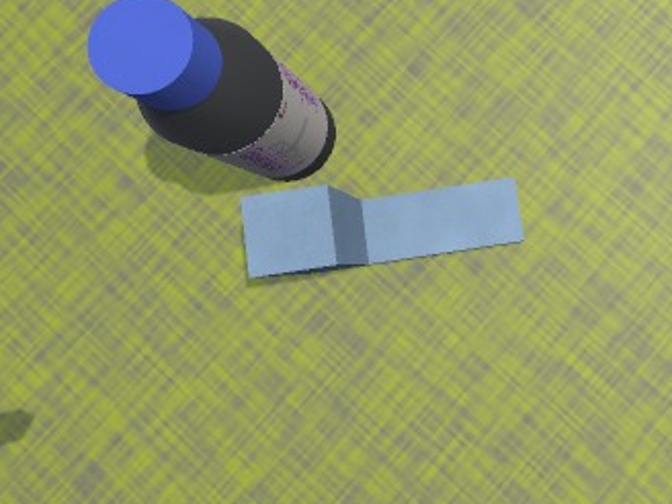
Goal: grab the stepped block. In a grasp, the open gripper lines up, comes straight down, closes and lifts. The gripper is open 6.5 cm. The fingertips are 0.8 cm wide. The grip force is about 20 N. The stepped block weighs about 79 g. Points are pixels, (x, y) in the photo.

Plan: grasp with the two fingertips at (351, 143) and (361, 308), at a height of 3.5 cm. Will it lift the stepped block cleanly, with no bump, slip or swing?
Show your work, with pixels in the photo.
Way in: clear.
The fingers overlap it by 3.6 cm from their tips.
Width at the pads: 2.7 cm
Once gripped, the pads press on it head-on.
Weight: about 79 g
Center of mass: (364, 230), 0.2 cm horizontally from the middle of where it's gripped
The pads can hold that.
Answer: Yes
